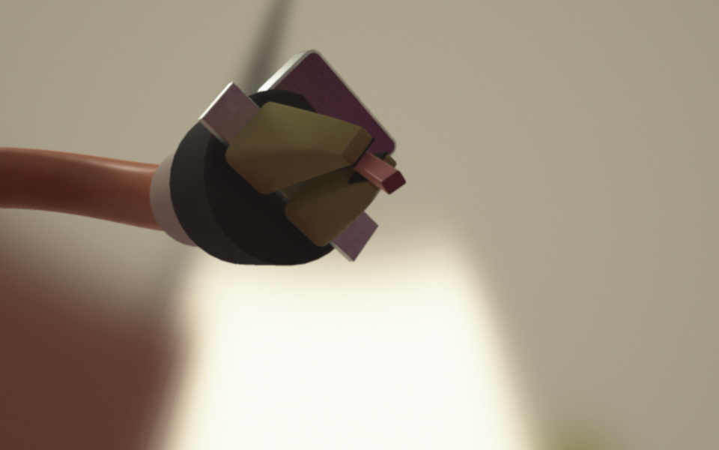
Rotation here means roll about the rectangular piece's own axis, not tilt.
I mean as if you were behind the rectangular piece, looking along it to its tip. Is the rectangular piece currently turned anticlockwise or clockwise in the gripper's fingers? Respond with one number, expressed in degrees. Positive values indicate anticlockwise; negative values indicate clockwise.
12
